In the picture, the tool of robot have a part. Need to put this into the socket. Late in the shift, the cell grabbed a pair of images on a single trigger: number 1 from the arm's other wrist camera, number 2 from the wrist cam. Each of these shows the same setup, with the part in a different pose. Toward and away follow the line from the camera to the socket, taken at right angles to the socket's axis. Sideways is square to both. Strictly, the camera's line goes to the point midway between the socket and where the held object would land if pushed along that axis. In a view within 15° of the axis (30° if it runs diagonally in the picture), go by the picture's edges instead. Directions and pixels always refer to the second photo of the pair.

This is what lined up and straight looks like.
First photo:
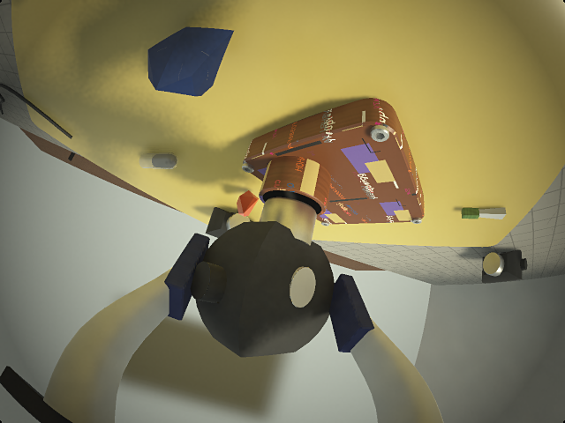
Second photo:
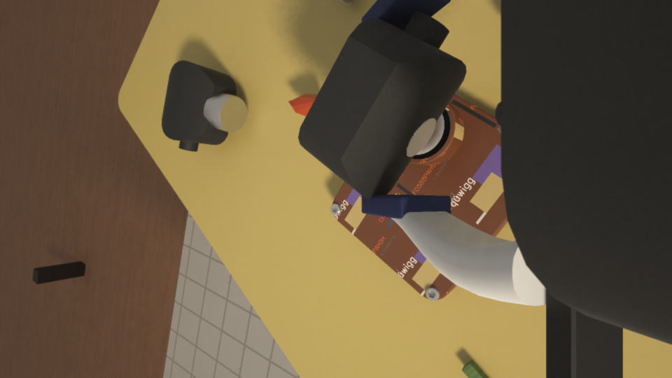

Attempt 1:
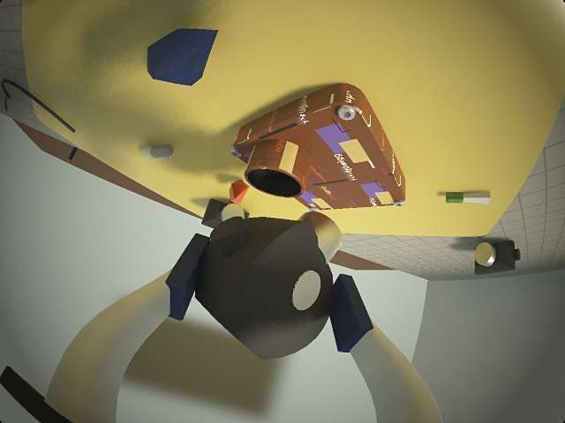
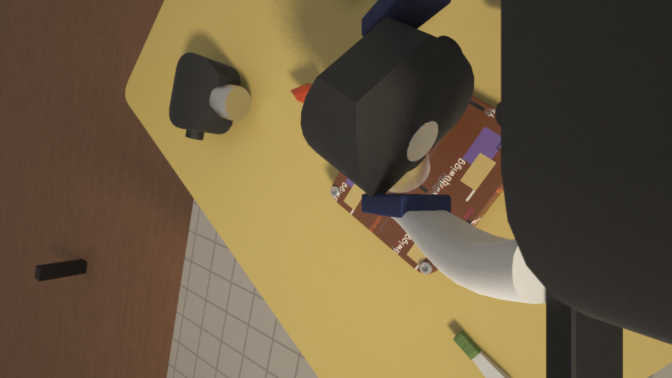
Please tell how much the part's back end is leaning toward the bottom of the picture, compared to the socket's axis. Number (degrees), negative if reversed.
-32
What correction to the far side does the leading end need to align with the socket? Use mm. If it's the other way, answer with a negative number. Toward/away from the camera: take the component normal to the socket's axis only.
11.4
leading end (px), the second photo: (401, 169)

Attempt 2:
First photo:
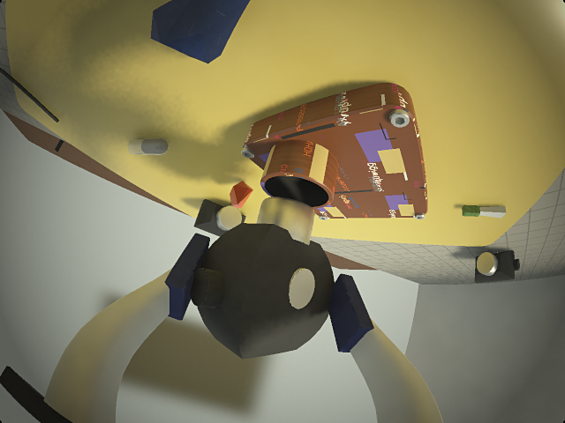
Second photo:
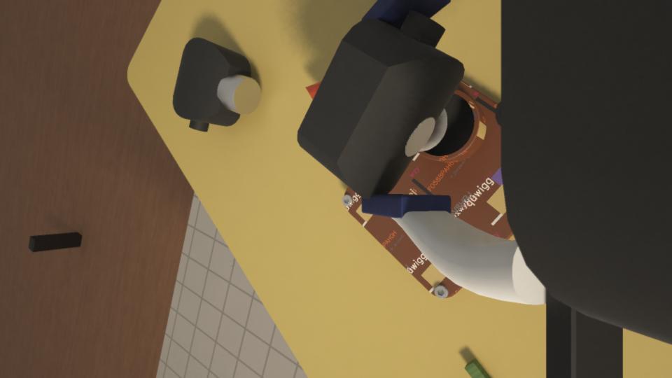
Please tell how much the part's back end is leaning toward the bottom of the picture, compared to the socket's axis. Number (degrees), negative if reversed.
4
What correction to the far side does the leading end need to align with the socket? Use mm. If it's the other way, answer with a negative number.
-7.2
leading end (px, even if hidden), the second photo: (420, 123)

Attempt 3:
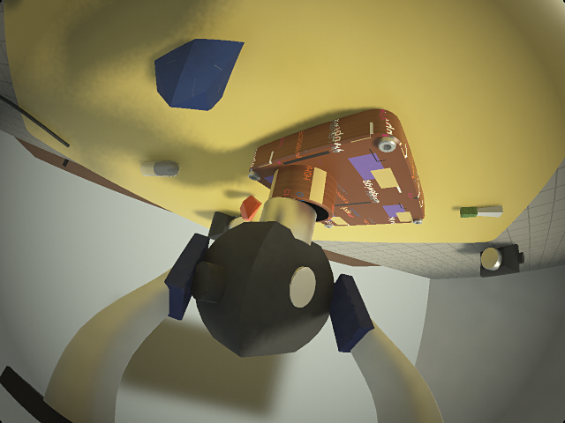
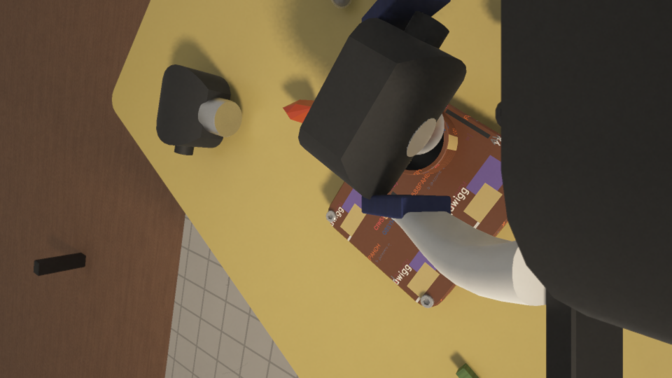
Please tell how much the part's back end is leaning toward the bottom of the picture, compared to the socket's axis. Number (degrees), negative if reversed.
-2
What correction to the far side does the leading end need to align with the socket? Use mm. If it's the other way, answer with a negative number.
0.8
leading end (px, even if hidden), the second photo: (417, 127)

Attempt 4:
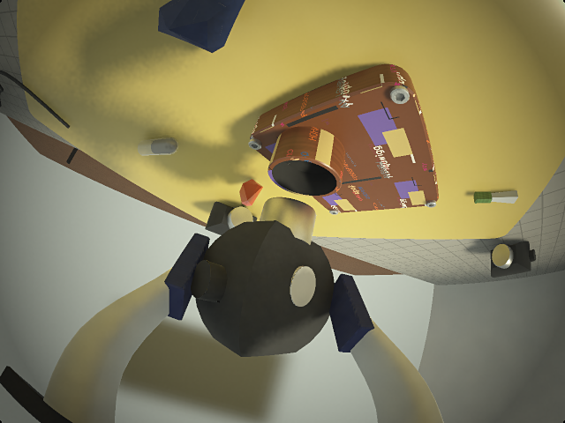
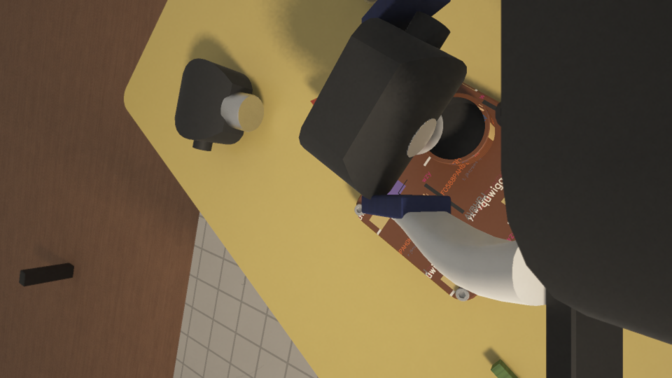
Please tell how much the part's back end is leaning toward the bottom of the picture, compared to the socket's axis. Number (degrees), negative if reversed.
0
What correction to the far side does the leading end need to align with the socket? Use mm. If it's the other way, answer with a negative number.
-12.3
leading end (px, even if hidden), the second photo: (416, 127)
